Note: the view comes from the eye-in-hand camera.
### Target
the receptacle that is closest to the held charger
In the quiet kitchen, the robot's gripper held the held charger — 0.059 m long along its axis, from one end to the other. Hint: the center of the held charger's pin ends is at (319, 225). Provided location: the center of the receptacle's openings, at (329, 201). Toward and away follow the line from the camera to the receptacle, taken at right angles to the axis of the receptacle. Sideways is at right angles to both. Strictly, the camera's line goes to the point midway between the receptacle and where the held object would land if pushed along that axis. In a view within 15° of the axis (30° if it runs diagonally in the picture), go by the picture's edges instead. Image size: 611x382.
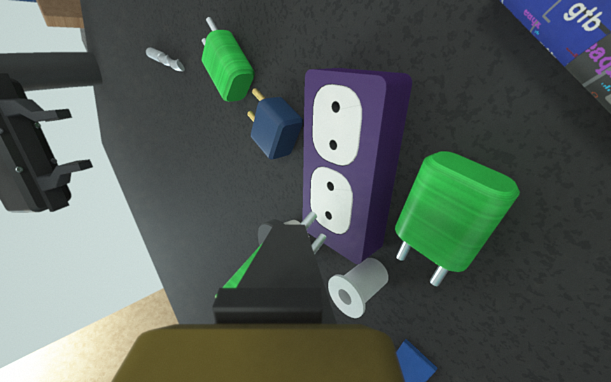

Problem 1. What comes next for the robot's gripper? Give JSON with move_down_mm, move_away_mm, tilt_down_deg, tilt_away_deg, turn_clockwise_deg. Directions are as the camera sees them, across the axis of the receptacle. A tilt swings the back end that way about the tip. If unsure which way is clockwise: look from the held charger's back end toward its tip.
{"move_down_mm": -9.1, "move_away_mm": 1.8, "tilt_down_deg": -21, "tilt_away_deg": -14, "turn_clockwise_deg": 2}

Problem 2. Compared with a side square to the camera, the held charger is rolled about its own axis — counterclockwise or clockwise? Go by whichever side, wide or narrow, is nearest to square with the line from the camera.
counterclockwise
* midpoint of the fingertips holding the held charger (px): (290, 262)
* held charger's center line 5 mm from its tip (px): (313, 232)
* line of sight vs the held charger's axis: 69.0 degrees
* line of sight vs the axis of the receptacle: 48.8 degrees
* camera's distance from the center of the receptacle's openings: 15.7 cm
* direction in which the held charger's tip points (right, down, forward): [0.61, -0.67, 0.42]
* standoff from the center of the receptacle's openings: 15.5 mm
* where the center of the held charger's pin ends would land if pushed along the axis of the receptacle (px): (338, 214)
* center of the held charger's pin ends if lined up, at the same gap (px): (309, 210)
